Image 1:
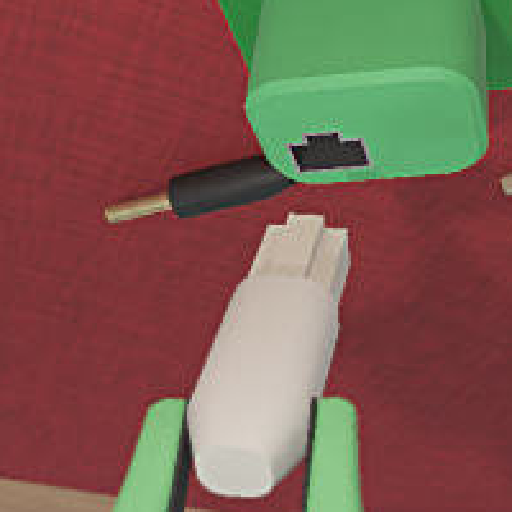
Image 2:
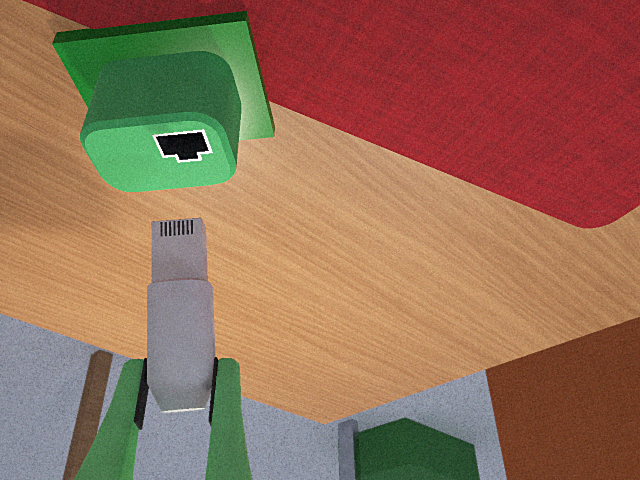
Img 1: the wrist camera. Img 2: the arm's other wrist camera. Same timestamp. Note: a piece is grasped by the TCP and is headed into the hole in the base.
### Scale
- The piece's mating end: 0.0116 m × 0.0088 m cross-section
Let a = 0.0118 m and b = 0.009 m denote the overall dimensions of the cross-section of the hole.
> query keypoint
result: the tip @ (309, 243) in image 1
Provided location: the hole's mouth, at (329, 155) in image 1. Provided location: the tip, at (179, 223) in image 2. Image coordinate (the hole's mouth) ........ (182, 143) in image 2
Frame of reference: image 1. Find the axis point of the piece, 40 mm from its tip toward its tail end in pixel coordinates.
(239, 454)

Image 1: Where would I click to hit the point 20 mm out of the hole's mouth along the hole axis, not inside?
(319, 258)

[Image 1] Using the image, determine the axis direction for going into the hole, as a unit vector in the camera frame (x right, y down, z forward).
[-0.01, -0.80, 0.60]

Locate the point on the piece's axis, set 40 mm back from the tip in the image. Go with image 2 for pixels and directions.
(183, 398)

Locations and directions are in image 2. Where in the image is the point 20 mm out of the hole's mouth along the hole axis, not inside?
(172, 205)

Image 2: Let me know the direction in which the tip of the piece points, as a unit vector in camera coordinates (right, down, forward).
[-0.09, -0.95, 0.31]

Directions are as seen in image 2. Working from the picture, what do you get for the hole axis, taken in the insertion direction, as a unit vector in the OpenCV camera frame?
[-0.01, -0.80, 0.60]

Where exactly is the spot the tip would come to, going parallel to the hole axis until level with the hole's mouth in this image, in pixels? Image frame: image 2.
(189, 159)

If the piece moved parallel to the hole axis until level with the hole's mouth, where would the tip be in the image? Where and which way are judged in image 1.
(321, 134)

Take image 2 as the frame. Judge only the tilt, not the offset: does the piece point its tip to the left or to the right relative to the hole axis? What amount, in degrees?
left, 9°

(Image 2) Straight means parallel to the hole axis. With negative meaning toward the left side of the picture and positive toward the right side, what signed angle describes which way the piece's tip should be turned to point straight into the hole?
+9°

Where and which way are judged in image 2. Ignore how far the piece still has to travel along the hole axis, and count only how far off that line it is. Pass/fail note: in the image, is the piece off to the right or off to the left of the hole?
Off to the right

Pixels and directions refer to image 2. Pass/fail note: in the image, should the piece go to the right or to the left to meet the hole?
To the left

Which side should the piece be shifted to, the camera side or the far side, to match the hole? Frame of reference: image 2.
The camera side, 5.2 mm.

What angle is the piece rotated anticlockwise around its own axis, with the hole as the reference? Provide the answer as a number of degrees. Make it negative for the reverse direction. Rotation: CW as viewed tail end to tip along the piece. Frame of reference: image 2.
-8

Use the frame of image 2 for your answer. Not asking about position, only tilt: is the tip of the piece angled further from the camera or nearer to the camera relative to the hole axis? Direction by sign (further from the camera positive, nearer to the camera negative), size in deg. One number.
-17

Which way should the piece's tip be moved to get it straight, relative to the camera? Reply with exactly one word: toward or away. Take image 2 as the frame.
away
